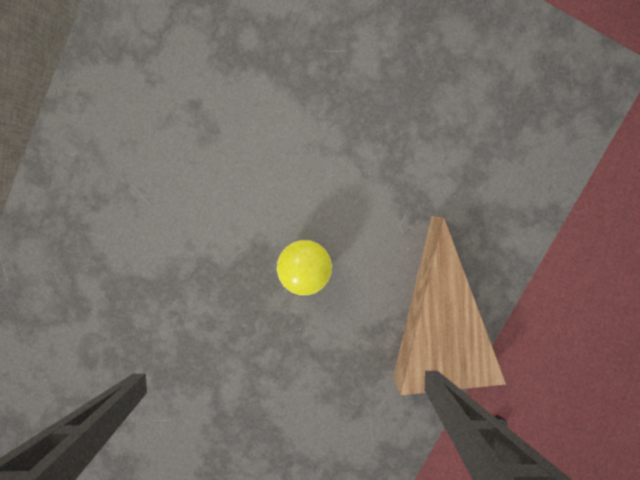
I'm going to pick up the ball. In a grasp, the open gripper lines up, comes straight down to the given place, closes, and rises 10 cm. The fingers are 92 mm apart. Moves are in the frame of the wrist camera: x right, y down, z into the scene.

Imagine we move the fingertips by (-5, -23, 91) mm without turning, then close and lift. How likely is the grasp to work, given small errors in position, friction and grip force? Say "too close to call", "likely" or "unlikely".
too close to call
